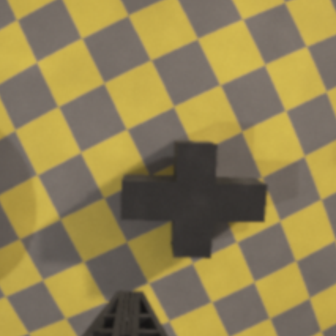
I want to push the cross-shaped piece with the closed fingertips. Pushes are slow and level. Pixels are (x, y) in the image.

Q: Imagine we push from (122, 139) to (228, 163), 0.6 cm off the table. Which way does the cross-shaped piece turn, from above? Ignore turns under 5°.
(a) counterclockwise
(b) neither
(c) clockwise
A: c

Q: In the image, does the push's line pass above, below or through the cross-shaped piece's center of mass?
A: Above it

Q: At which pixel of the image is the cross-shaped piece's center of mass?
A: (192, 197)

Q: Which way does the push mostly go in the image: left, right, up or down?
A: right
